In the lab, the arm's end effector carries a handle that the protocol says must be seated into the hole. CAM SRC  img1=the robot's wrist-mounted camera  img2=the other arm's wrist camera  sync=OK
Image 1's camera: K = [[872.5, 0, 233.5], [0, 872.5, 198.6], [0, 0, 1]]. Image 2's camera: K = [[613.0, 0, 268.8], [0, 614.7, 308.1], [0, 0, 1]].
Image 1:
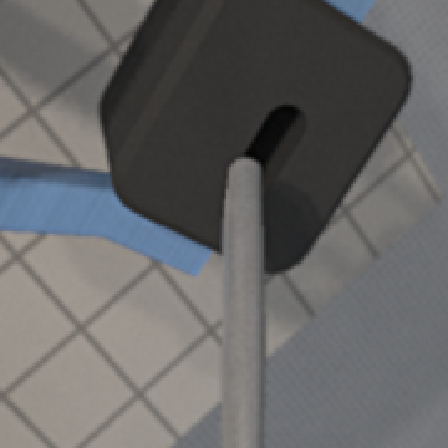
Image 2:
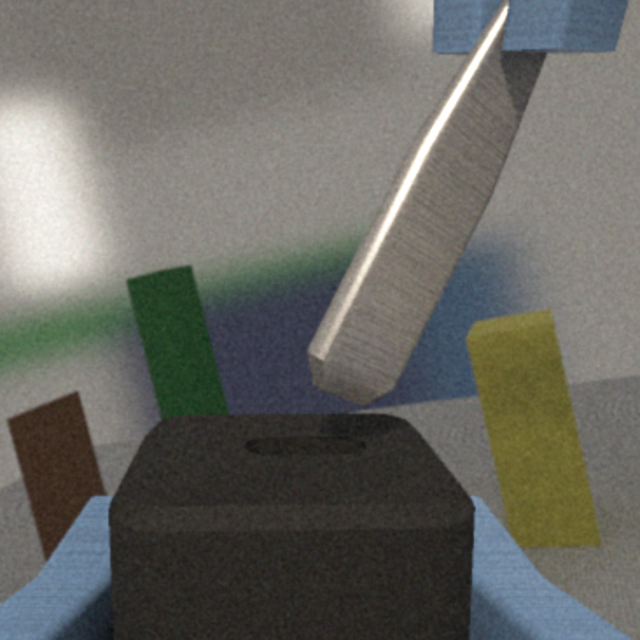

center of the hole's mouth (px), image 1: [268, 153]
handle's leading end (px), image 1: [241, 180]
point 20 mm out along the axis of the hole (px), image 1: [297, 191]
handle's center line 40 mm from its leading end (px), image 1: [242, 388]
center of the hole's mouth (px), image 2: [305, 445]
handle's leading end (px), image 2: [339, 395]
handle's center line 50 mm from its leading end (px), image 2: [496, 84]
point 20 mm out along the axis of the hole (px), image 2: [306, 319]
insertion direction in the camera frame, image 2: [0.00, 0.99, 0.14]
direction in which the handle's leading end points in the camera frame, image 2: [-0.44, 0.90, 0.05]
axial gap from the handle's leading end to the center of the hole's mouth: 9.6 mm
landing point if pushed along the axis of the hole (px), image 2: [338, 457]
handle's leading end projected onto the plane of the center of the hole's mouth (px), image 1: [230, 162]
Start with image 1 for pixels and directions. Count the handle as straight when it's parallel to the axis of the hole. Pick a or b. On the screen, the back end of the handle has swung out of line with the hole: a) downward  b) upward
a
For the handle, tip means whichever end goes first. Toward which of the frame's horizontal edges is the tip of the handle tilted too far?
Toward the top edge
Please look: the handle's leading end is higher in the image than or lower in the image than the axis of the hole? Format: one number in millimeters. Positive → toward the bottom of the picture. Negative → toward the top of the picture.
1.2
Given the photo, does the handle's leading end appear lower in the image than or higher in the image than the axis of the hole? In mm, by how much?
lower, 1.2 mm
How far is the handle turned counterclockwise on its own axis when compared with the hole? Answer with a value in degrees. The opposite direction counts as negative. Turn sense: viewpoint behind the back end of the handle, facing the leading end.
28.2
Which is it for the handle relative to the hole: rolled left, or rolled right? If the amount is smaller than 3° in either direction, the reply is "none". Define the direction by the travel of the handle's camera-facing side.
left
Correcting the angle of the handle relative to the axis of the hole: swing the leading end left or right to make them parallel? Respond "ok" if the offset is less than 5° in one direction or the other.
left
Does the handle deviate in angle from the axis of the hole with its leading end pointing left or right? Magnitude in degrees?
right, 10.3°
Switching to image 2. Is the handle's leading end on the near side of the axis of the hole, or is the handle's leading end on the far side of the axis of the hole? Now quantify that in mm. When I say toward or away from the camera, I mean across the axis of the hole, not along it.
near side, 4.6 mm
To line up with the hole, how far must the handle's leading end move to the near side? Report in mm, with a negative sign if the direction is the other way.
-4.6
